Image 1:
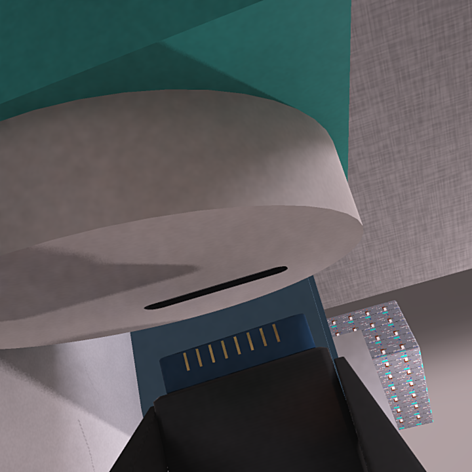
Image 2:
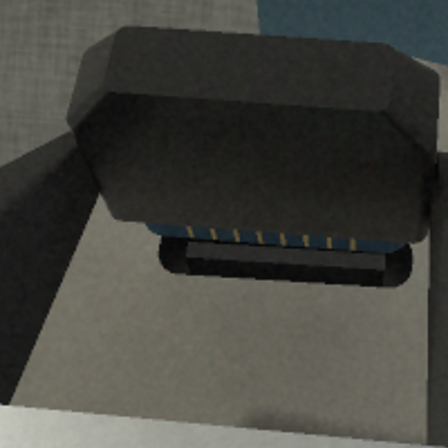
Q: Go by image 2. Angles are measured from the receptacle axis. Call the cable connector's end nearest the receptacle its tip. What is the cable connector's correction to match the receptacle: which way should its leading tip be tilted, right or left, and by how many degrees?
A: Left, 2.5 degrees
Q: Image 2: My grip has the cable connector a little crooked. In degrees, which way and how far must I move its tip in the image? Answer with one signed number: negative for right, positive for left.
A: 2.5°
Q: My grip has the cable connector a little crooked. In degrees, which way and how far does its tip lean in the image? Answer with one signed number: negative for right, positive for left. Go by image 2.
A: -2.5°
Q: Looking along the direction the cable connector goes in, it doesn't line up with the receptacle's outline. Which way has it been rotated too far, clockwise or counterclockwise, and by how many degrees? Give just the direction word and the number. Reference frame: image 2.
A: clockwise 1.7
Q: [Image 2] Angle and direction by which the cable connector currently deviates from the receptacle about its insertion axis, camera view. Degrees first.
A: 1.7° clockwise
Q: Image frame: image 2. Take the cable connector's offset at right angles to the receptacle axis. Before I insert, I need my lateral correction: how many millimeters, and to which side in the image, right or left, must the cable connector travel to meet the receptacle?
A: 1 mm, right
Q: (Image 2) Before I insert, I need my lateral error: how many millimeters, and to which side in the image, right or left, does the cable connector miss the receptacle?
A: 1 mm, left
